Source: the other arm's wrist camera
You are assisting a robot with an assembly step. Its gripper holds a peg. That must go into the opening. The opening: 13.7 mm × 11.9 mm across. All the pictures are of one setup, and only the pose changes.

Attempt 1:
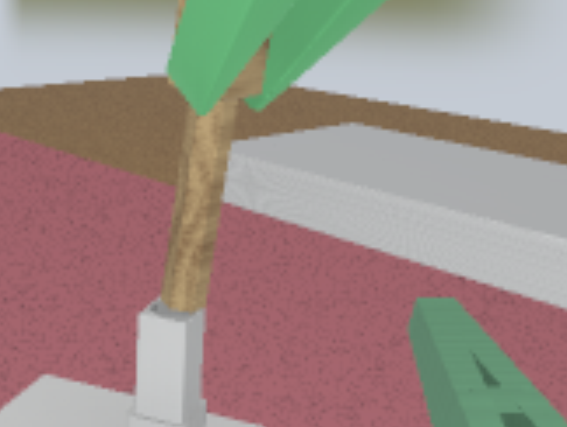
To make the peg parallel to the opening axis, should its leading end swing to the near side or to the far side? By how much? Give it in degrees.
2.4 degrees to the near side
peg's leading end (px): (182, 303)
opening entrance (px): (172, 309)

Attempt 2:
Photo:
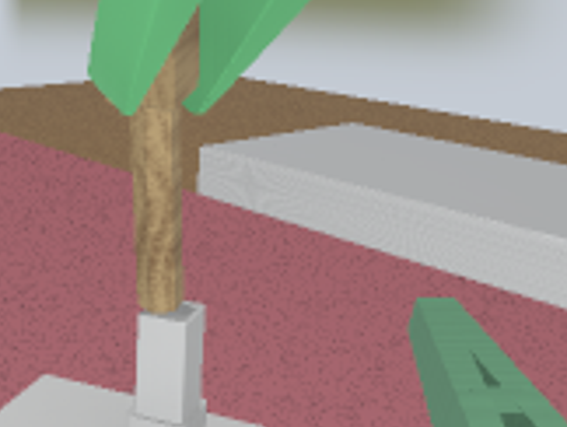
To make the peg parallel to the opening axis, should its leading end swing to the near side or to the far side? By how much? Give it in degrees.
12.1 degrees to the near side
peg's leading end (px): (160, 301)
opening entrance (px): (172, 309)

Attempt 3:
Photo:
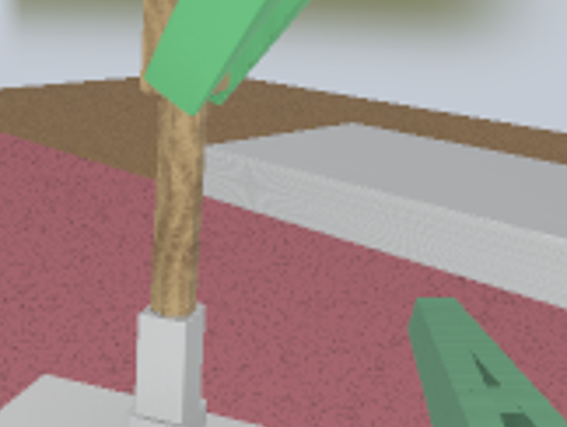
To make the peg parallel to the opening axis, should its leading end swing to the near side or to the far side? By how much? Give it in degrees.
0.1 degrees to the far side
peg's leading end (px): (172, 308)
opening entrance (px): (172, 309)

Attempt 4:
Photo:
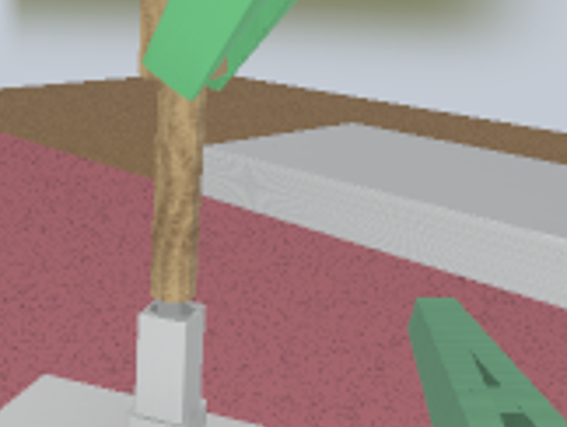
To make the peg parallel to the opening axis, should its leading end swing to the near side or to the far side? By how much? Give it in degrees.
0.0 degrees
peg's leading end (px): (172, 295)
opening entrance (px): (172, 309)

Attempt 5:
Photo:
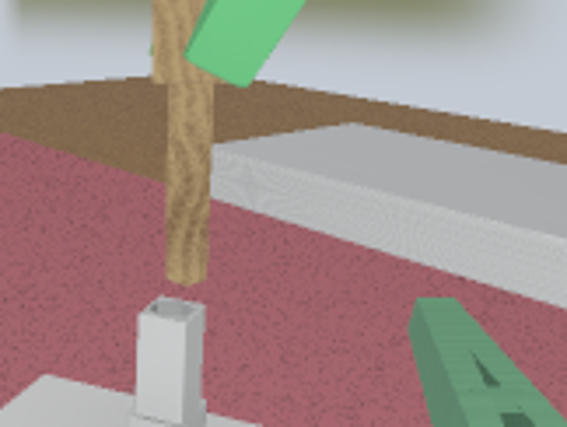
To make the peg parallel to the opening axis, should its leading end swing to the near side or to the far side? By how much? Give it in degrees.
17.7 degrees to the near side
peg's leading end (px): (186, 271)
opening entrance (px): (172, 309)

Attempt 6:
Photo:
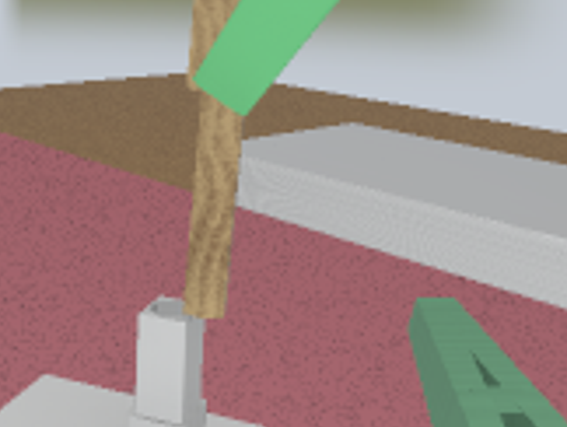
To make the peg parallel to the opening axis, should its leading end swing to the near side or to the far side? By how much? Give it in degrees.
4.9 degrees to the far side
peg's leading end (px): (204, 312)
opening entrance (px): (172, 309)

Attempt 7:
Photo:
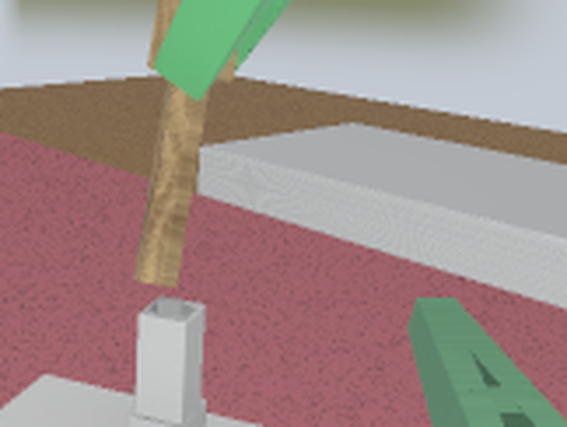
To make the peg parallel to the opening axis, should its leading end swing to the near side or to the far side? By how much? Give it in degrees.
17.7 degrees to the far side
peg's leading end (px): (154, 283)
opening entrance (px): (172, 309)

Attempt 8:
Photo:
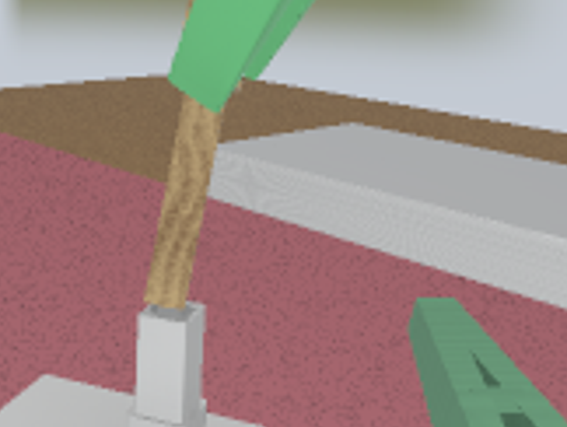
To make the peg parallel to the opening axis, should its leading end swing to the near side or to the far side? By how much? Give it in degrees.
13.3 degrees to the far side
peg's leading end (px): (164, 303)
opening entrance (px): (172, 309)
